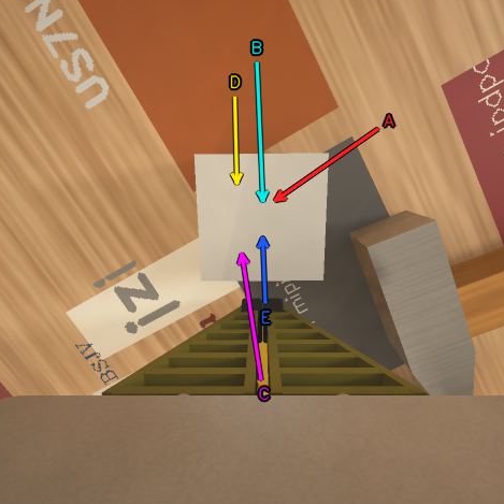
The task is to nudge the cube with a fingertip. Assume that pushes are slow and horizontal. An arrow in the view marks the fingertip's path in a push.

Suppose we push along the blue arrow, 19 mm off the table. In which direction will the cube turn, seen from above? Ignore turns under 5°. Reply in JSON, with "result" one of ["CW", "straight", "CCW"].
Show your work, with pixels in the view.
The push goes from (265, 302) to (262, 238).
In the view, it goes mostly up.
The center of mass is at (261, 211).
The push's line passes through the center of mass.
Pushing up, through the center of mass, slides it with almost no turn.
Answer: {"result": "straight"}
